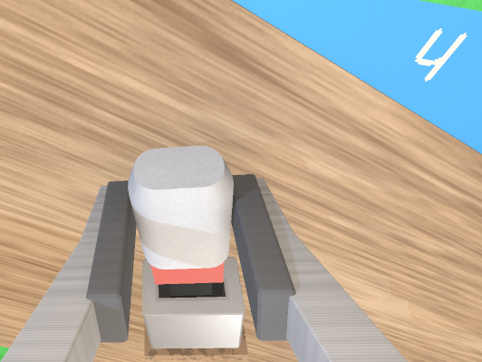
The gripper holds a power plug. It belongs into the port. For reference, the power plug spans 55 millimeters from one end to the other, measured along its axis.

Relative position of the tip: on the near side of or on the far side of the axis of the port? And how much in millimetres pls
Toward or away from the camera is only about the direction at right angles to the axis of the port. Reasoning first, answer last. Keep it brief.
Tip at [187, 271], port at [190, 284]
Gap along the axis ≈ 7.6 mm
Pushed straight in, it lands at [188, 282]
Its miss has a component of 2.3 px to the far side
Scale that way ≈ 3.07 px/mm
Offset = 2.3 / 3.07 = 0.7 mm
So: 0.7 mm to the far side

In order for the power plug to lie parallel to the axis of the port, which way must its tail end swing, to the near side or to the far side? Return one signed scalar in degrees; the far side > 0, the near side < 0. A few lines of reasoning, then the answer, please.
If it were straight, the power plug would be seen about 26° from end-on
It's seen about 22° from end-on
Its tail end leans 26 - 22 = 4° to the near side, so its tip points to the far side
So: 4

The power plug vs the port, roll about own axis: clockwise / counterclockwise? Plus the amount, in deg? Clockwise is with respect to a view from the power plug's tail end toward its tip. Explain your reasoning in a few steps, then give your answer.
Across its tip, its midline runs from [155, 272] to [221, 270]
Matched to the port, that would run from [155, 272] to [221, 270]
So it's rolled about 0°
So: 0°

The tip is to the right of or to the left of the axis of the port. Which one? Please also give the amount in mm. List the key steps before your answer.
Tip at [187, 271], port at [190, 284]
Gap along the axis ≈ 7.6 mm
Pushed straight in, it lands at [188, 282]
Its miss has a component of 2.0 px left
Scale that way ≈ 3.12 px/mm
Offset = 2.0 / 3.12 = 0.6 mm
So: 0.6 mm left
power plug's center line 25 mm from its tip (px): [184, 233]
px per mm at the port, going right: 3.1
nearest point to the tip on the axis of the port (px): [190, 273]
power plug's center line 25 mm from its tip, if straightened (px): [185, 227]
